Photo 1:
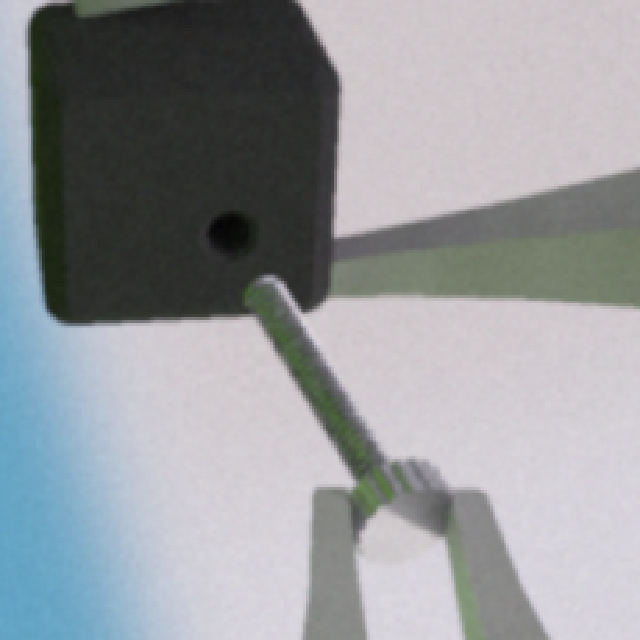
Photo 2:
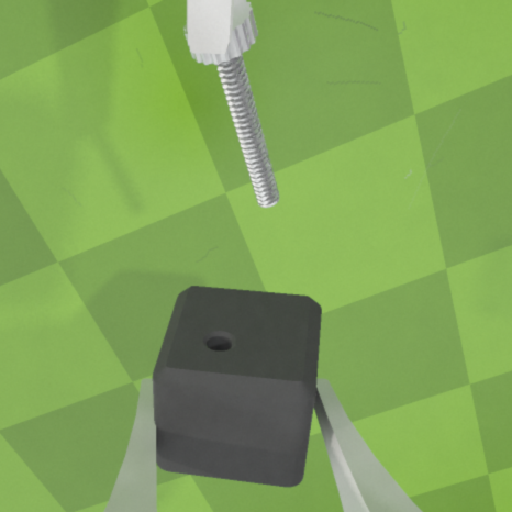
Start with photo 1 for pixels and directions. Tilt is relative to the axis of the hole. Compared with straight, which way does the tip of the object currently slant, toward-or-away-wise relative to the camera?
Toward the camera
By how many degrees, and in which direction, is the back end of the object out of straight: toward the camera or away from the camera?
19°, away from the camera
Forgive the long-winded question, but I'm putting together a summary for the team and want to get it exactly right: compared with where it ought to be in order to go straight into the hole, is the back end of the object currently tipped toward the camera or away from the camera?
Away
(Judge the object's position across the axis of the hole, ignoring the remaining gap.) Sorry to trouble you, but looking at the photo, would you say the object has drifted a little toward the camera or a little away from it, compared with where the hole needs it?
toward
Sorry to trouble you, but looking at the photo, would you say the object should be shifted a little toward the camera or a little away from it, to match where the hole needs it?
away
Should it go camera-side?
No.
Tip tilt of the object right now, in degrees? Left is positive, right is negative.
+9°
